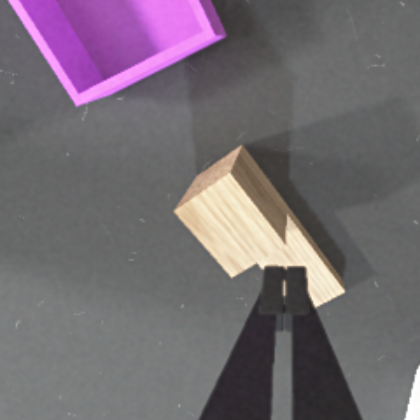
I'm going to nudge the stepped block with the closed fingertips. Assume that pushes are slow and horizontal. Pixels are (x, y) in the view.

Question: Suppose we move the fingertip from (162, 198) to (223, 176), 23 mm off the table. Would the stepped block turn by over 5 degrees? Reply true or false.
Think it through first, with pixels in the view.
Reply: In the view, it goes mostly right.
The center of mass is at (254, 224).
The push's line passes above the center of mass.
Pushing right, above the center of mass, turns it clockwise.
Answer: true
